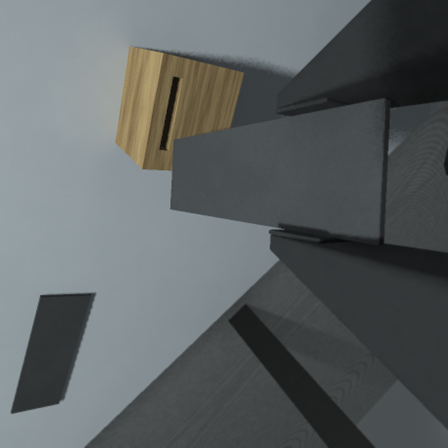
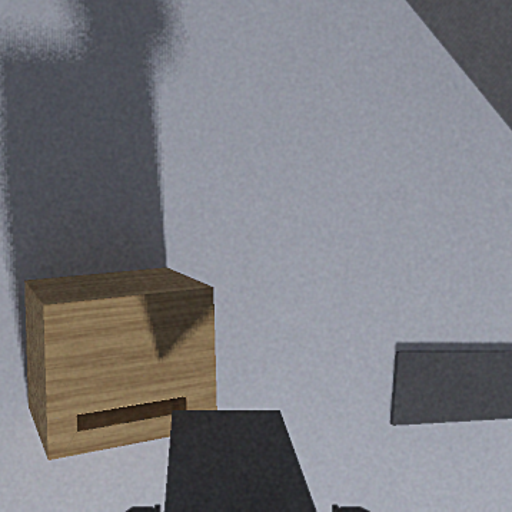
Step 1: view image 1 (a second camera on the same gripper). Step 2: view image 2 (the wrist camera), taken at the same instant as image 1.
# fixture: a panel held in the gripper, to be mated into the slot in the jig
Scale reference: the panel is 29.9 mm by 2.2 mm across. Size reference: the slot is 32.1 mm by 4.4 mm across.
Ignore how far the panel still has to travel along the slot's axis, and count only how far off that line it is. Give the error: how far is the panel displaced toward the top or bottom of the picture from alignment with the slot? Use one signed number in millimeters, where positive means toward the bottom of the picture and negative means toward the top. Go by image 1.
+22.4 mm
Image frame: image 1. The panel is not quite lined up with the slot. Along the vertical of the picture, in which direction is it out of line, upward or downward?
Downward
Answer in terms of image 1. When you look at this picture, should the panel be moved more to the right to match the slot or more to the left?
right
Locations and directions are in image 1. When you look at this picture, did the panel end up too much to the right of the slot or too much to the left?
left
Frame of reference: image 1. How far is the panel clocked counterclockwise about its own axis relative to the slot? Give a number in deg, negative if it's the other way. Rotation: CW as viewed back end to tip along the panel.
-2
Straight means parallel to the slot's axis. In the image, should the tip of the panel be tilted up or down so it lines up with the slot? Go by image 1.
up
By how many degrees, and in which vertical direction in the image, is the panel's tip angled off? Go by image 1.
21° down
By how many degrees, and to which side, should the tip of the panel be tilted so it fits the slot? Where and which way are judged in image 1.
5° to the right
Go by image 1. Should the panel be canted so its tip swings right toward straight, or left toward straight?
Right
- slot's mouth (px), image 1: (170,115)
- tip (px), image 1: (173,174)
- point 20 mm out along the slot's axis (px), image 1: (192,126)
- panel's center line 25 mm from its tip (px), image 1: (206,174)
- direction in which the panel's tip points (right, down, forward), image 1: [-0.53, -0.02, 0.85]
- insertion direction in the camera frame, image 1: [-0.47, -0.38, 0.79]
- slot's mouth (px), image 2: (133,413)
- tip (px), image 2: (226,413)
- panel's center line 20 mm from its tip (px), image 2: (230,444)
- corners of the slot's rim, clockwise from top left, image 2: (76,415), (186,396), (186,411), (77,431)
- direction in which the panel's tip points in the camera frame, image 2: [0.00, 0.00, 1.00]
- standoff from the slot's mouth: 12.7 mm
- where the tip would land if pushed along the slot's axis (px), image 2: (208,398)
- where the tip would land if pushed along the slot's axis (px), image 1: (162,164)
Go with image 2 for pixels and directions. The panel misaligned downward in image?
No
